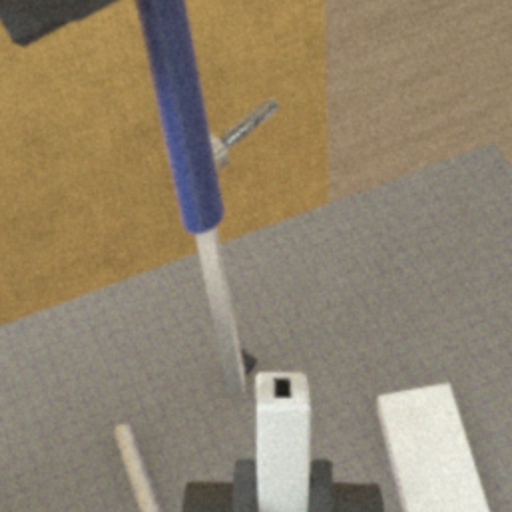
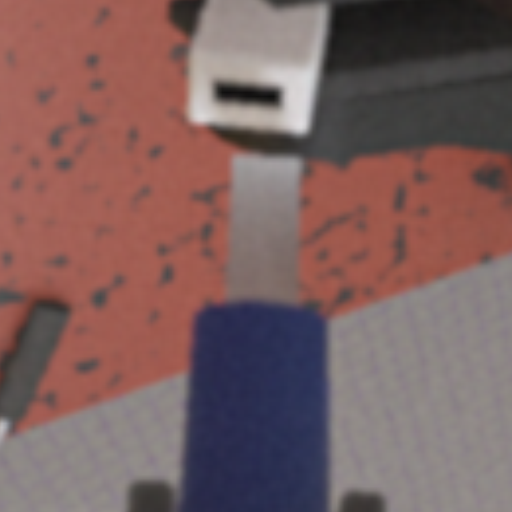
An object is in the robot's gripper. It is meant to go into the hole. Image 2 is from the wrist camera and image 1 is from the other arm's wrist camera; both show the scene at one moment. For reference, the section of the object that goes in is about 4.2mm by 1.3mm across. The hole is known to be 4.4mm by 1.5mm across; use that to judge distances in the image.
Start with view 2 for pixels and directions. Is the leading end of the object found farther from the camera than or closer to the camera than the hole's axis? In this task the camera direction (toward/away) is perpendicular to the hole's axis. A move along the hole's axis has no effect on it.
Farther
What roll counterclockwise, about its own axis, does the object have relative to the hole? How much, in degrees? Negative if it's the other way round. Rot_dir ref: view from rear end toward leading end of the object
0
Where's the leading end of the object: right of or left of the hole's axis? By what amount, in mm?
2 mm right
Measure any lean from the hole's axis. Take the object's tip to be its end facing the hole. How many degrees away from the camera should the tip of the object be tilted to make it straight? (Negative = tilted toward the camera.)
8°
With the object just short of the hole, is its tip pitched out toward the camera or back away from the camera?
Out toward the camera
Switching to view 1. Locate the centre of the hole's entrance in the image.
(282, 387)
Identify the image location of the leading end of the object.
(236, 383)
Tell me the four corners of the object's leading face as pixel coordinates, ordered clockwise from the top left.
(229, 372), (244, 370), (244, 394), (228, 396)
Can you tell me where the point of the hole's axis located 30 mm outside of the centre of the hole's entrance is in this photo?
(283, 3)
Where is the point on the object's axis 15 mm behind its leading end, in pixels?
(202, 213)
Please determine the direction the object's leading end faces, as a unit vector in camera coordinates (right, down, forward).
[0.15, 0.81, 0.57]
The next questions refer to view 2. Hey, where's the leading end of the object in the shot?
(266, 164)
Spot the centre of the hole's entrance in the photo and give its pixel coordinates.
(248, 94)
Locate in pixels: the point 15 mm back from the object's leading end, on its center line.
(260, 324)
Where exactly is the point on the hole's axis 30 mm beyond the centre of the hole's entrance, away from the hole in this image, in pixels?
(180, 366)
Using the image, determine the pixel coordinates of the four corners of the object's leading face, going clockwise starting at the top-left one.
(233, 154), (300, 158), (299, 175), (232, 171)
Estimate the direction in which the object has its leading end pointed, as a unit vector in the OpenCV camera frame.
[0.02, -0.74, 0.67]
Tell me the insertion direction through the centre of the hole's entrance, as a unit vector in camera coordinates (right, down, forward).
[0.10, -0.63, 0.77]
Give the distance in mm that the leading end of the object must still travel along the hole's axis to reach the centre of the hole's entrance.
1 mm
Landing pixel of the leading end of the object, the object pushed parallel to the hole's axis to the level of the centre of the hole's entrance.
(268, 156)
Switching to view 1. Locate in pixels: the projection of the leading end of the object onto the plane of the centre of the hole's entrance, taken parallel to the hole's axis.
(237, 395)
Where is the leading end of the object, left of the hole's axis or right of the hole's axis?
Left
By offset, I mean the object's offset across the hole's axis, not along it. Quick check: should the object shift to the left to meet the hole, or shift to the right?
It should shift to the right.
